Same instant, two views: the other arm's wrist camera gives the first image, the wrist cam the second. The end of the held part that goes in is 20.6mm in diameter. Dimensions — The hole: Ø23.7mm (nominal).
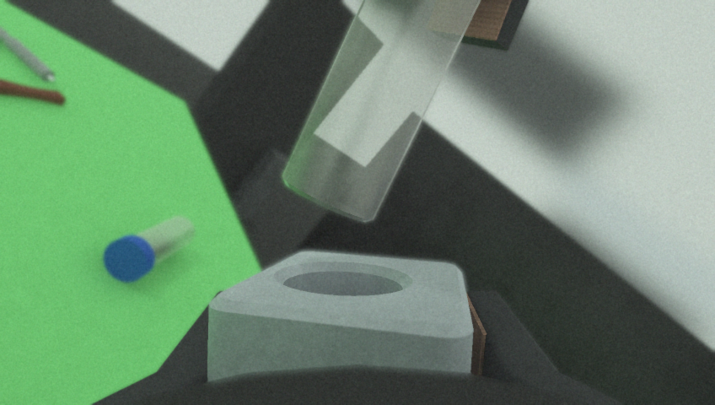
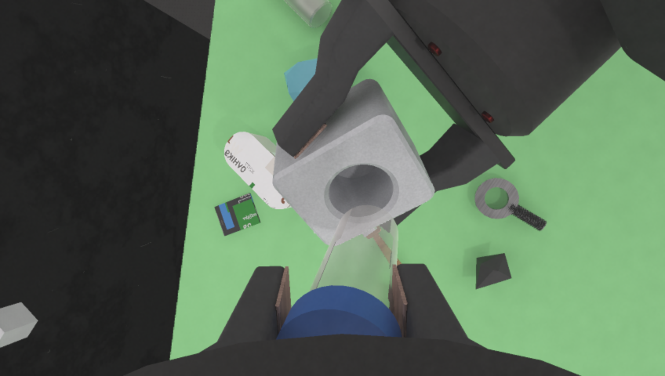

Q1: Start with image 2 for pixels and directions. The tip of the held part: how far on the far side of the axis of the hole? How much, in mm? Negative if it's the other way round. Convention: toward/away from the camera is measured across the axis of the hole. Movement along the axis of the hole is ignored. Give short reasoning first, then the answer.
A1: Image 2: tip at (367, 232), hole at (361, 194)
Image 1: tip at (326, 201), hole at (343, 276)
Let g be the gap along the axis, d the offset away from image 2's camera, and s the offset to the right in image 2
s ≈ -0.4 mm
In image 2 it looks 13.0 mm out along the axis: 0.61 g + 0.79 d = 13.0
In image 1 it looks 14.9 mm out along the axis: 0.97 g + 0.13 d - 0.2 s = 14.9
Solving: g = 14.6 mm, d = 5.2 mm
Answer: 5.2
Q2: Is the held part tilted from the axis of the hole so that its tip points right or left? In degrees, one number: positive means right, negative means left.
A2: 10
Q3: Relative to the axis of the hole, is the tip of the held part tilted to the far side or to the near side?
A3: far side
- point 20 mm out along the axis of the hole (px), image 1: (348, 175)
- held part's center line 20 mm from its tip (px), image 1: (369, 111)
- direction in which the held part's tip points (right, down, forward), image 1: [-0.43, 0.90, 0.10]
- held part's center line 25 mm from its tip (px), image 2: (359, 267)
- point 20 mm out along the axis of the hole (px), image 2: (369, 231)
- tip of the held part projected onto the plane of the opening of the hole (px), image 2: (362, 206)
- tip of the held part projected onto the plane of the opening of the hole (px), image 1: (323, 271)
